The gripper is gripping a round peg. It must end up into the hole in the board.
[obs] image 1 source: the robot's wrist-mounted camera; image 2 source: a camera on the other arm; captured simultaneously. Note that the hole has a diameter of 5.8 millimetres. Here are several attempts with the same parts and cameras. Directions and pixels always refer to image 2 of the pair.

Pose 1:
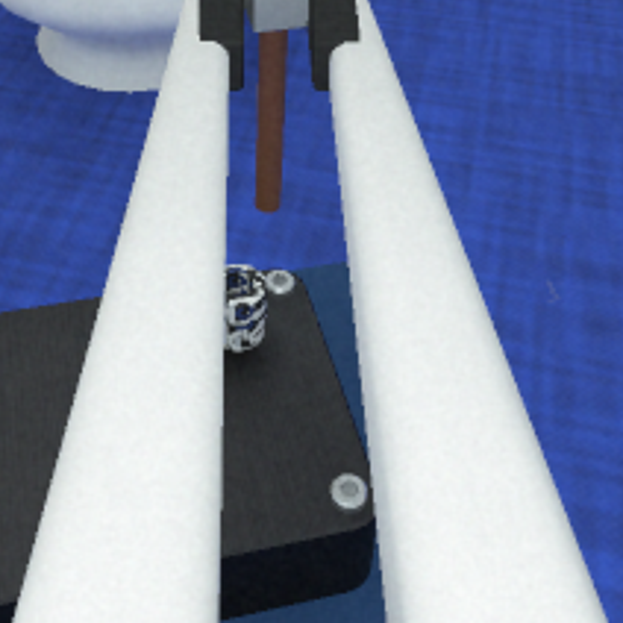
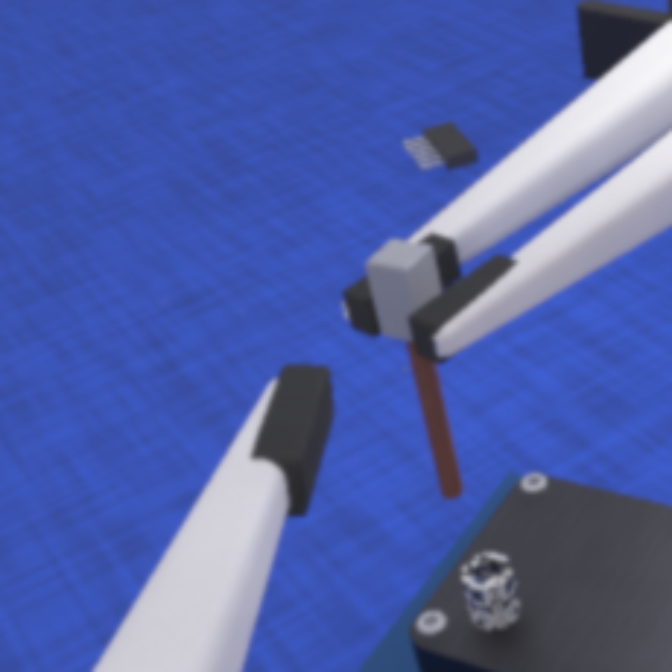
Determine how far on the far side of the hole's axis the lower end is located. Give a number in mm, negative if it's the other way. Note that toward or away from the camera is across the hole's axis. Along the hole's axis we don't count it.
+3.8
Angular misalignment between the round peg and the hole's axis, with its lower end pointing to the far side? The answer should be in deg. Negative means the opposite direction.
-0.1
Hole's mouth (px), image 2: (486, 570)

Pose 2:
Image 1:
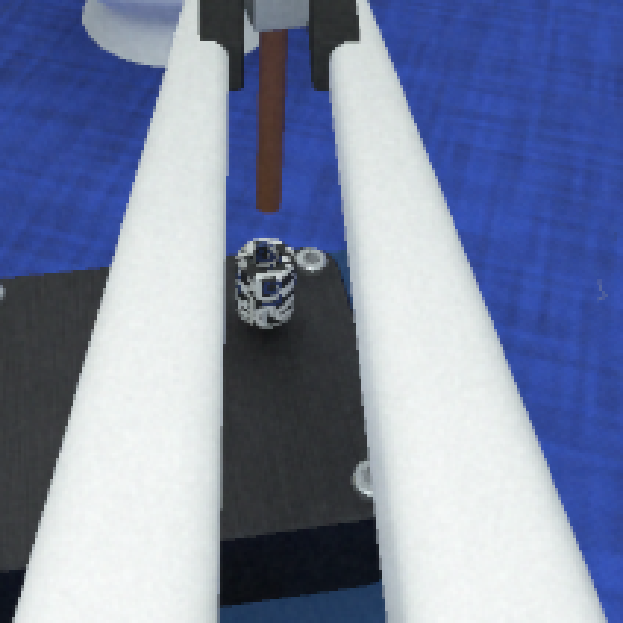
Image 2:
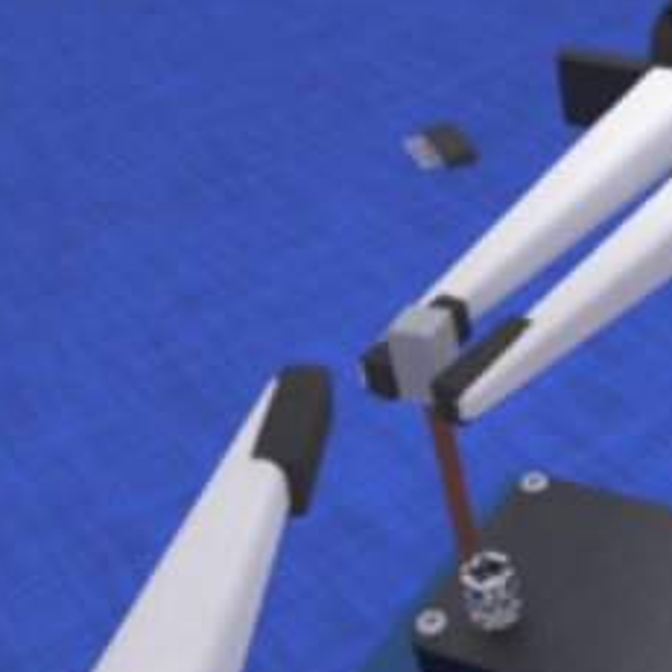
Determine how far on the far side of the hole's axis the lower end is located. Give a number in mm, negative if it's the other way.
-2.2
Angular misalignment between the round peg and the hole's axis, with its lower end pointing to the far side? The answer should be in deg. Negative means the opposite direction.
0.0
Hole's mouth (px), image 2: (486, 570)

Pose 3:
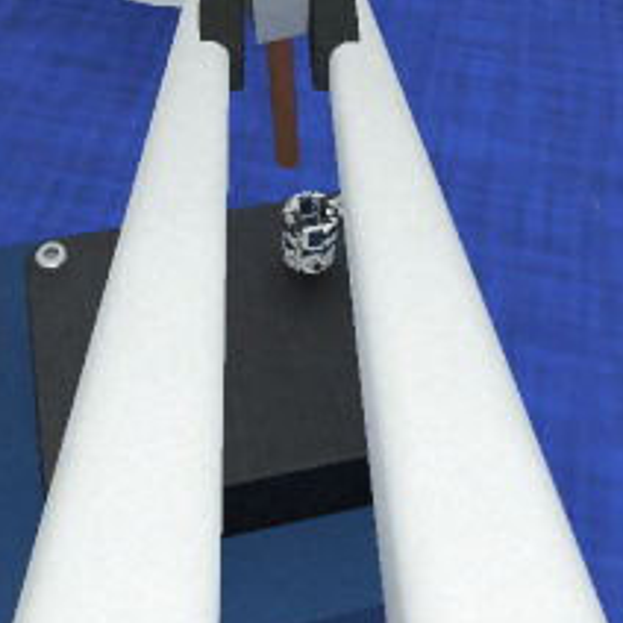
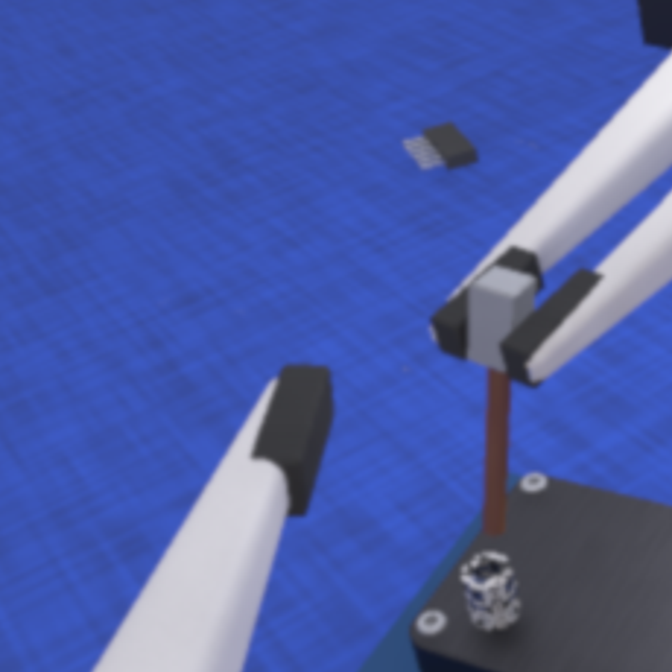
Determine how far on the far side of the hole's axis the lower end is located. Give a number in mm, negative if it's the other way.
-4.0
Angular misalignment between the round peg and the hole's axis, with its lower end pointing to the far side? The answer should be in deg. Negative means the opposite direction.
-2.5
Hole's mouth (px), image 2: (486, 570)

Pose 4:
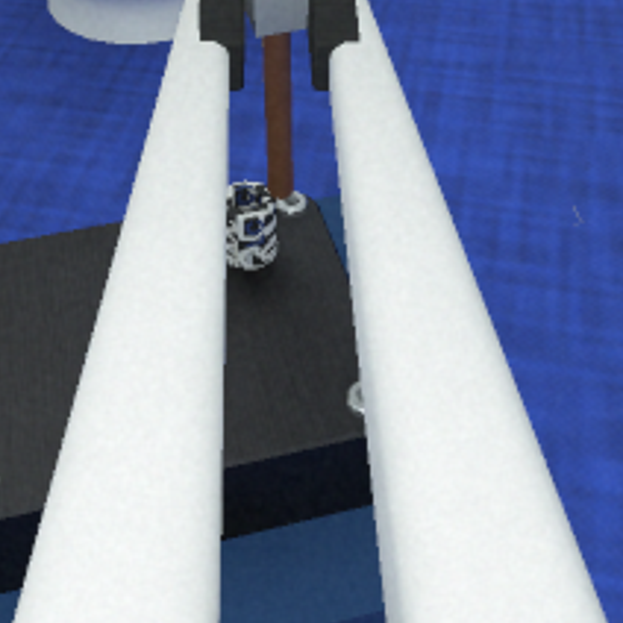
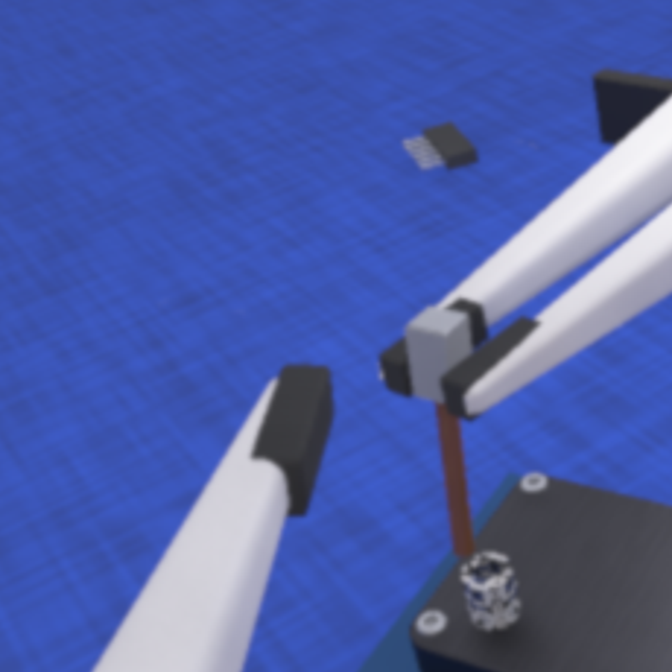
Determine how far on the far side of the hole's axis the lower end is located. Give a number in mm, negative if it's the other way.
+5.0
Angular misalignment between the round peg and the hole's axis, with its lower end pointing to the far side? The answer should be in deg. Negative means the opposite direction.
-3.6
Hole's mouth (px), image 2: (486, 570)

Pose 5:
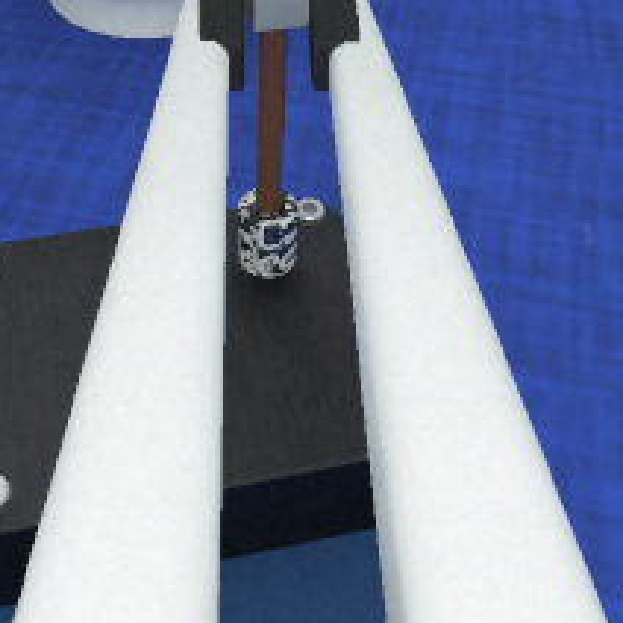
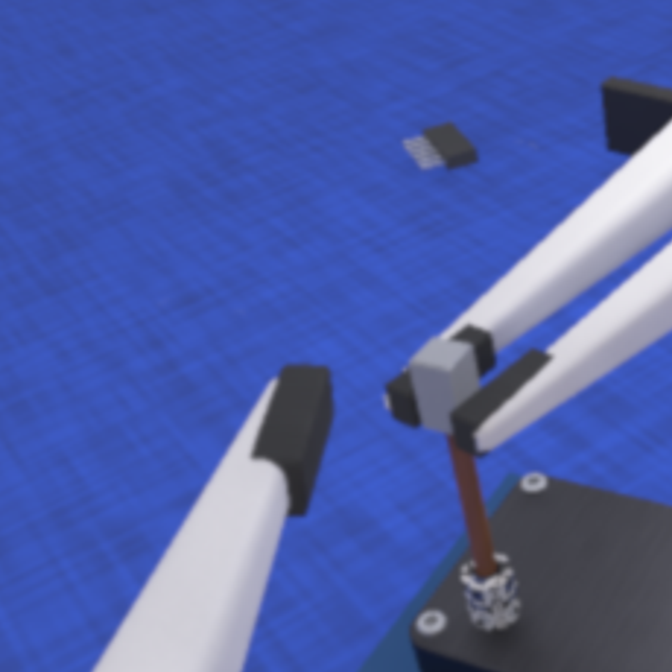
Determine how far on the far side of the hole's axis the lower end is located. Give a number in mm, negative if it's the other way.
0.0
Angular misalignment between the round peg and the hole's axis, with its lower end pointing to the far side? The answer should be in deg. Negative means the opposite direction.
0.0
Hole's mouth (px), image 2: (486, 570)
